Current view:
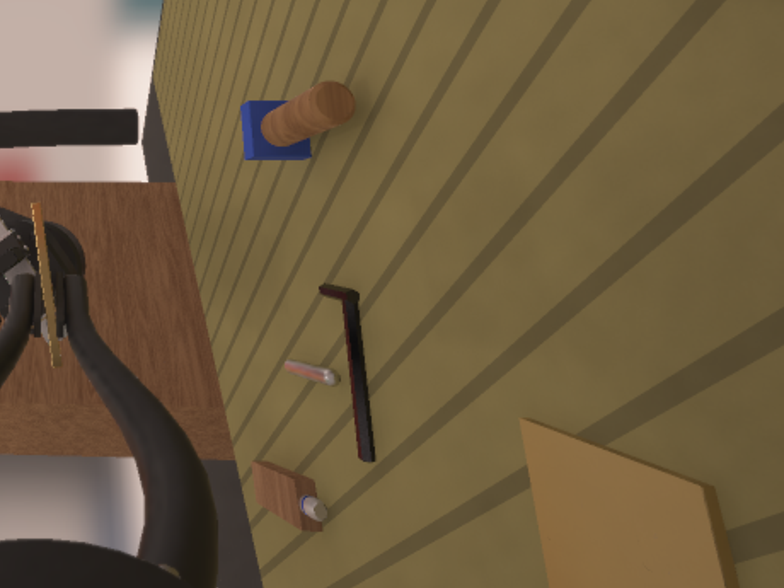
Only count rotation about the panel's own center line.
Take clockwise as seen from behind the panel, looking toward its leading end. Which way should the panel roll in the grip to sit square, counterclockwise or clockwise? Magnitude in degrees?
Clockwise, 8.5 degrees
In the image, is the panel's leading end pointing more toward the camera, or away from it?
Away
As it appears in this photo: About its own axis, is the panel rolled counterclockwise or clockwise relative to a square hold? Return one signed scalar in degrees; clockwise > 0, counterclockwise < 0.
-8.5
